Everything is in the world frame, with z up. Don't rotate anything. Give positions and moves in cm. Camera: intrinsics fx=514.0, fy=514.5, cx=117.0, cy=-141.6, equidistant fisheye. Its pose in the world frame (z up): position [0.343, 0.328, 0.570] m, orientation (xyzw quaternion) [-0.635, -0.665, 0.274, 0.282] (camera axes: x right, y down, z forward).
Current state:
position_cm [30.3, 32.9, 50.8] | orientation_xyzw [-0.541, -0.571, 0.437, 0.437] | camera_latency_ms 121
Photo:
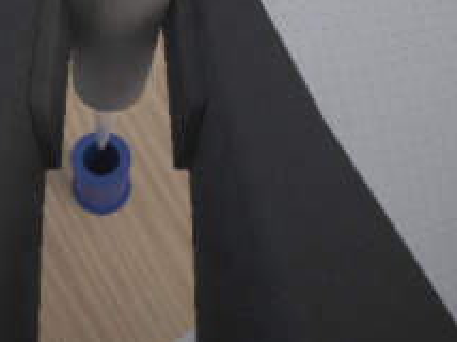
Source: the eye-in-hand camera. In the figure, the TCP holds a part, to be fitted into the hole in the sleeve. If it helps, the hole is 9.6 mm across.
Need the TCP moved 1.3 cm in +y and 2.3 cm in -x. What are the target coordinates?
[28.0, 34.2, 50.8]
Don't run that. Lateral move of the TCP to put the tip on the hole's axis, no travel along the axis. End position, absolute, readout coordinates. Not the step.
[30.4, 32.9, 50.8]
